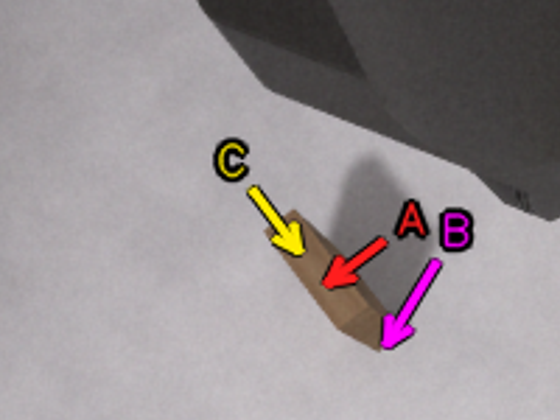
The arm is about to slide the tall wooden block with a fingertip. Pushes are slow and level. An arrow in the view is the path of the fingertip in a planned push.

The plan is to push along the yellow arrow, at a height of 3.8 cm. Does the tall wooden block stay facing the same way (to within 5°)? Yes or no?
Yes
